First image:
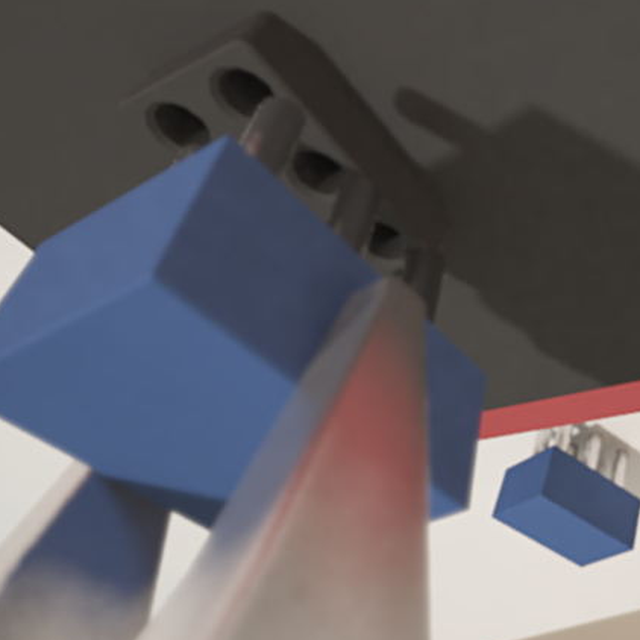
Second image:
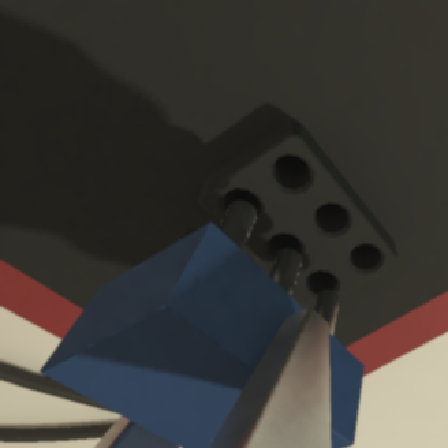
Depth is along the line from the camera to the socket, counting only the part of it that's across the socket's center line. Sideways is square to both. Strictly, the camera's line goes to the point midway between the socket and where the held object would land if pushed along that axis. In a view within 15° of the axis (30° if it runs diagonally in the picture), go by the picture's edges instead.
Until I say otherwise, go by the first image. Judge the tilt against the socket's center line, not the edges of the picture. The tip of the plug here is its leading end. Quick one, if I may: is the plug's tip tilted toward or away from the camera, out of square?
Away
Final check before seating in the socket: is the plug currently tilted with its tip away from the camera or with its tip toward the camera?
It is tilted with its tip 8° away from the camera.
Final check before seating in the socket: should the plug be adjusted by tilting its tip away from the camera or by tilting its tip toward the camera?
It should be adjusted by tilting its tip 8° toward the camera.
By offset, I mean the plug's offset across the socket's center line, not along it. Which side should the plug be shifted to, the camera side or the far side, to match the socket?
The far side, 7.6 mm.
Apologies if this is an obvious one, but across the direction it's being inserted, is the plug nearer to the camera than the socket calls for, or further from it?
nearer
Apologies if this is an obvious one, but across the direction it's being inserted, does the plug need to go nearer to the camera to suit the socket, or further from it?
further
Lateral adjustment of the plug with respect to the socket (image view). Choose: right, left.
Left
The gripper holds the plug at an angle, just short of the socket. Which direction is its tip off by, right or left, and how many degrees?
Left, 7 degrees
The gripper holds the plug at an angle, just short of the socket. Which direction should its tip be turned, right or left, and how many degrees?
Right, 7 degrees
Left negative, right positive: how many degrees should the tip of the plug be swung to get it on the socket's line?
7°
